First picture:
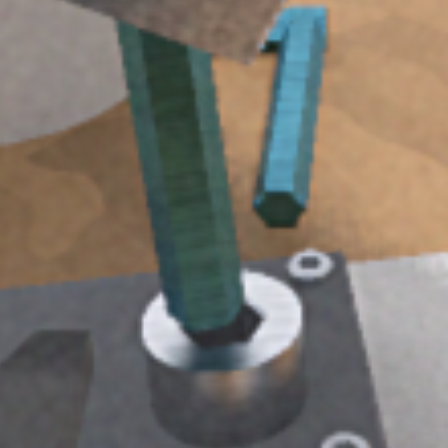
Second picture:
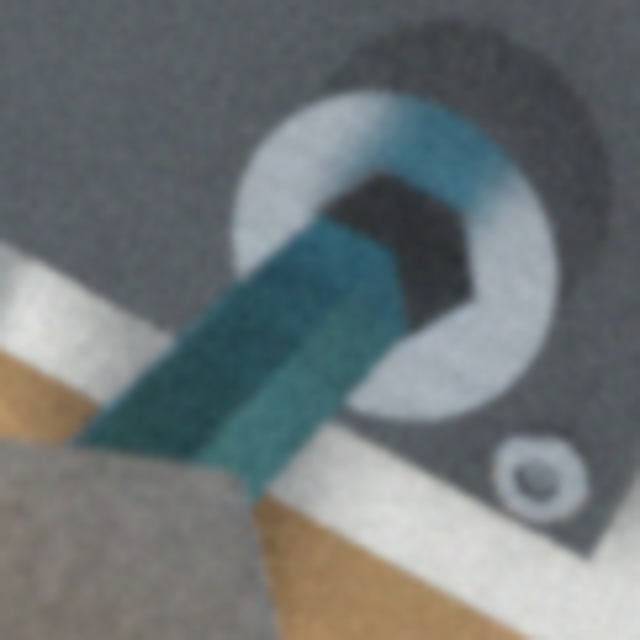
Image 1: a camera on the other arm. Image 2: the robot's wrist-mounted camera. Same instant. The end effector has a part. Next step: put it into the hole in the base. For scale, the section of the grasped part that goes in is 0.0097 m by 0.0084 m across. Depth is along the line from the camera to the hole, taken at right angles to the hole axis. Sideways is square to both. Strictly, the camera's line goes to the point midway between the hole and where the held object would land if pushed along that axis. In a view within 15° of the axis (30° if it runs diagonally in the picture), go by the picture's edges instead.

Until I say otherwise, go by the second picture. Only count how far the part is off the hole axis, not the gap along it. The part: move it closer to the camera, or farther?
Closer
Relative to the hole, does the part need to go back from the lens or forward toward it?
Forward toward the lens, 2.0 mm.
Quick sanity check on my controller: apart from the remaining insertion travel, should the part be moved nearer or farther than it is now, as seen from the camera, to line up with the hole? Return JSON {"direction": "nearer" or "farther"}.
{"direction": "nearer"}
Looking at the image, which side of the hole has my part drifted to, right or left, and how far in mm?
Left, 1.2 mm
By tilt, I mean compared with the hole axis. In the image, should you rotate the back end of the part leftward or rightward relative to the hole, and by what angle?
Rightward, 2°
